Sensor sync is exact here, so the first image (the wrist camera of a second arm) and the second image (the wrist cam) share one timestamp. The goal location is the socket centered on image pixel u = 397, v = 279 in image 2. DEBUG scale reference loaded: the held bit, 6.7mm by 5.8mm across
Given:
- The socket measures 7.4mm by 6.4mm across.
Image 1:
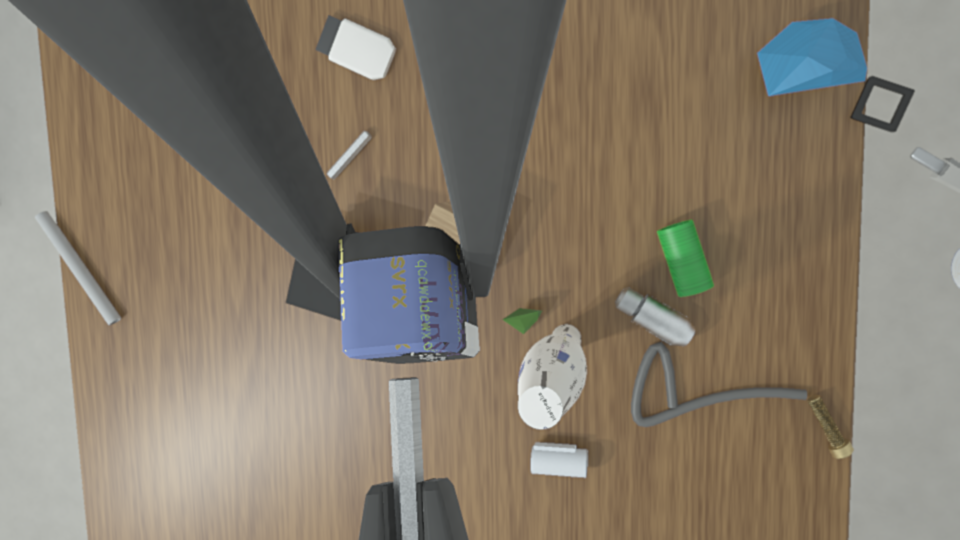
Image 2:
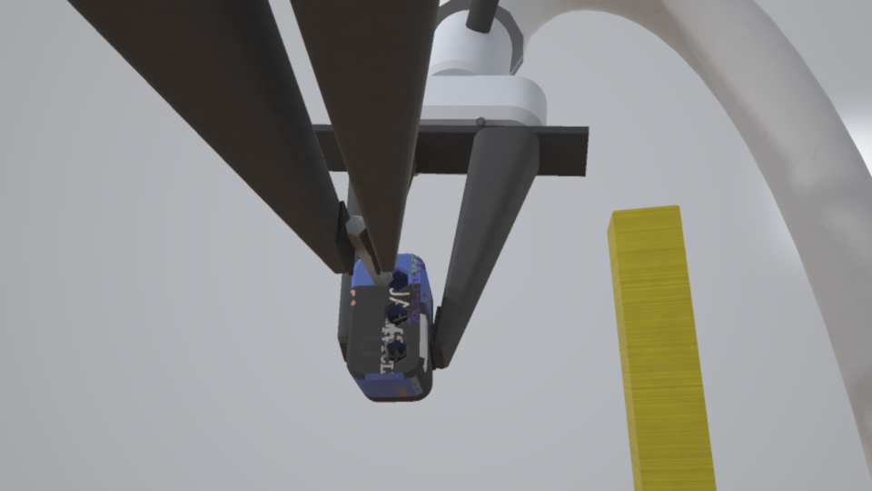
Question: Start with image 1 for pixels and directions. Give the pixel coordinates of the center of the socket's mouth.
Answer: (416, 353)

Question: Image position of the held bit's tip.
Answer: (403, 378)

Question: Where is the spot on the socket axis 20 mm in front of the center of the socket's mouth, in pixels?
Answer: (421, 446)

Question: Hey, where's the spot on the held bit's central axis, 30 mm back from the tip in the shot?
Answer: (410, 516)

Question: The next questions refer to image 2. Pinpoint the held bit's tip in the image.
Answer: (383, 278)

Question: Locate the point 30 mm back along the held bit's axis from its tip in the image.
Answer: (362, 237)

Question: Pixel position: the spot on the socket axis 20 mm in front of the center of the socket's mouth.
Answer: (388, 250)

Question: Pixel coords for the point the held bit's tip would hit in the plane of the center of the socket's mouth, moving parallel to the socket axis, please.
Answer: (385, 285)

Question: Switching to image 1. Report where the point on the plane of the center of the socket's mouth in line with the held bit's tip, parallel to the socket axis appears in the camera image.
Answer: (402, 355)

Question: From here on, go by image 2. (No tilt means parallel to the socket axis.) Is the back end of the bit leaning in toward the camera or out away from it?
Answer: toward

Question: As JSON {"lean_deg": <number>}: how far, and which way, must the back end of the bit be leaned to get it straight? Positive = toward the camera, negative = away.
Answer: {"lean_deg": -3}

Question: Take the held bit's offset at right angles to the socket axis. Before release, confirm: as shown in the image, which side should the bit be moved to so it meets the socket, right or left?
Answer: Right

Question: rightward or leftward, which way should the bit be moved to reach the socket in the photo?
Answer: rightward

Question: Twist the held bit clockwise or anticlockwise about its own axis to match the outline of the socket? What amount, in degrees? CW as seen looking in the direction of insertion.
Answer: clockwise, 17°

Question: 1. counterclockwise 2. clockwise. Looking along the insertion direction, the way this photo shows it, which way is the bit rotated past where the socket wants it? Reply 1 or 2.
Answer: 1

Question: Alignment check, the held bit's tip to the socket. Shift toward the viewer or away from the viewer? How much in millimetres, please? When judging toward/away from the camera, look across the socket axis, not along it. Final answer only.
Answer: away, 0.4 mm

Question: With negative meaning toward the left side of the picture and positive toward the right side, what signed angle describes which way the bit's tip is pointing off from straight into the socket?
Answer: +3°
